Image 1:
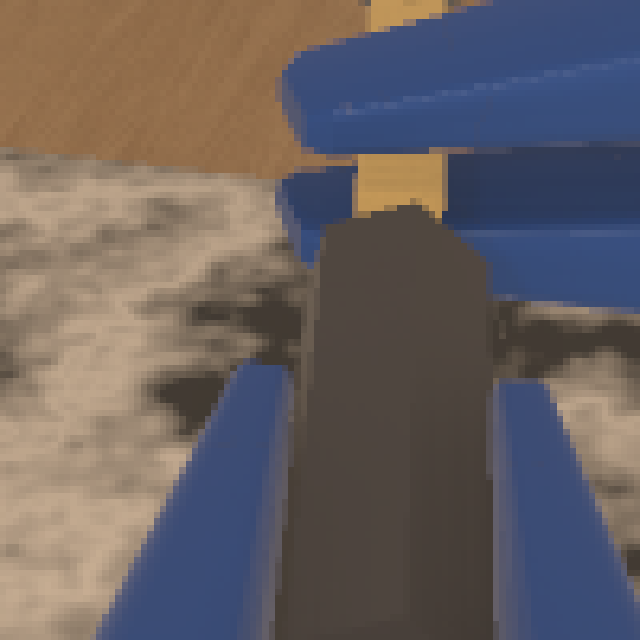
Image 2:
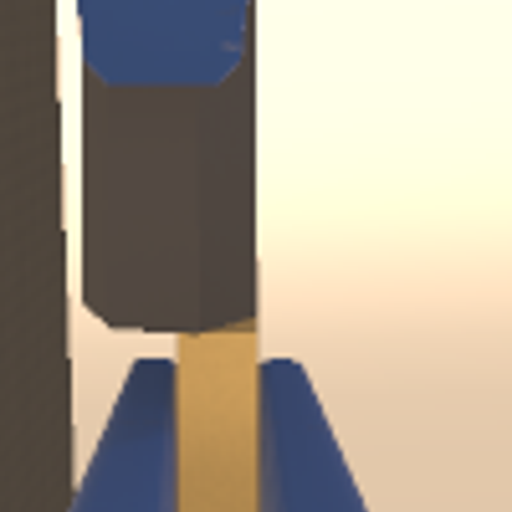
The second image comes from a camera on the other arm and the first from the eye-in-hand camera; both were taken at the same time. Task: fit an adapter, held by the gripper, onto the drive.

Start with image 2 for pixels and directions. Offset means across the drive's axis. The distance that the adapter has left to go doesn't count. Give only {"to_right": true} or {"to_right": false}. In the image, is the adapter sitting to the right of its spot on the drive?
{"to_right": false}
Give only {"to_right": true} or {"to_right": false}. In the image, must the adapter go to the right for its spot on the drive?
{"to_right": true}
